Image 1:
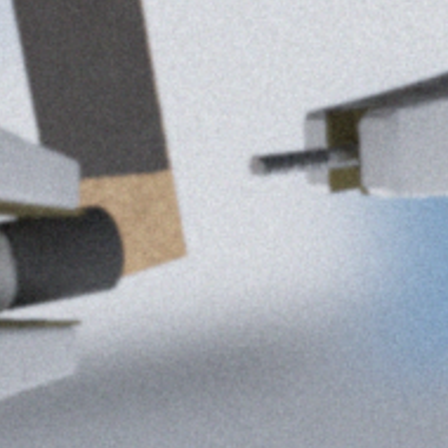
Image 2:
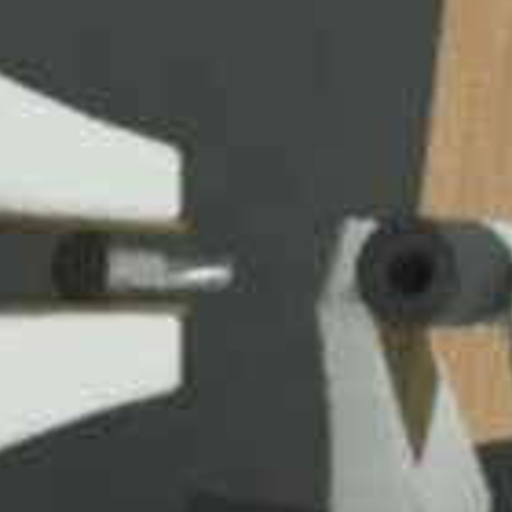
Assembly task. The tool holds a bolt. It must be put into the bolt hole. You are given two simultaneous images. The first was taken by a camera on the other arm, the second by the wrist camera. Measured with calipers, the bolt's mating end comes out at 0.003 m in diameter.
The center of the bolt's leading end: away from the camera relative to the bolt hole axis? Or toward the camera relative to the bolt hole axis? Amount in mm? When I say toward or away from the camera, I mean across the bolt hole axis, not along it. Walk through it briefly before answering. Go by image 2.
Image 2: tip at [215, 272], bolt hole at [405, 272]
Image 1: tip at [254, 166], bolt hole at [103, 247]
Let g be the gap along the axis, d the offset away from image 2's camera, and s the offset downward in image 2
s ≈ 0.5 mm
In image 2 it looks 15.6 mm out along the axis: 0.4 g + 0.92 d = 15.6
In image 1 it looks 21.1 mm out along the axis: 0.88 g + 0.07 d + 0.48 s = 21.1
Solving: g = 23.2 mm, d = 6.9 mm
=> away, 6.9 mm

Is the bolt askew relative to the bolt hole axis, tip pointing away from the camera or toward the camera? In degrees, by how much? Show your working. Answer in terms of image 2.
Tip at [215, 272]
20 mm back along its center line: [89, 268]
If it were straight, that would be at [82, 268]
The difference has a component of 6.9 px toward the camera
At about 11.16 px/mm, that's 6.9 / 11.16 = 0.6 mm
Its back end leans asin(0.6 / 20) = 2° that way, so its tip points away from the camera
=> away, 2°
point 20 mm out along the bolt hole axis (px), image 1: [237, 223]
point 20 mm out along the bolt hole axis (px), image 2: [307, 269]
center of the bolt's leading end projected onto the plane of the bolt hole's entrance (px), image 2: [337, 275]
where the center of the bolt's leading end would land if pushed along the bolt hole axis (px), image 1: [99, 191]

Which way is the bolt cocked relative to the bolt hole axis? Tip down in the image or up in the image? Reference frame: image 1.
up
